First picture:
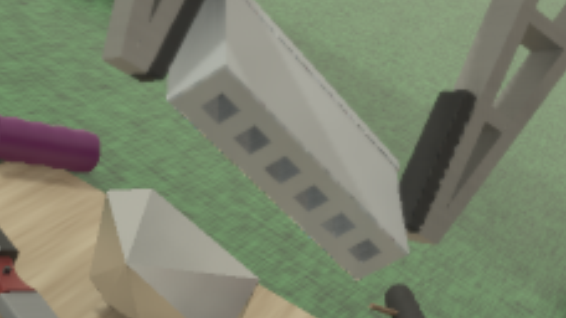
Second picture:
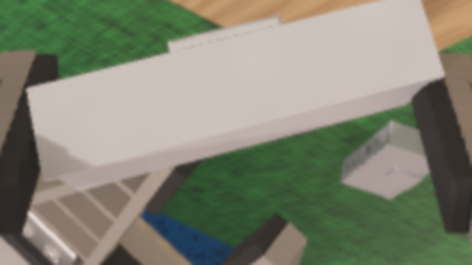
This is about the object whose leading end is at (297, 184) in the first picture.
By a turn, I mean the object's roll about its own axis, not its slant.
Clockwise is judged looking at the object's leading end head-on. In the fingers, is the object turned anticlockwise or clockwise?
Clockwise
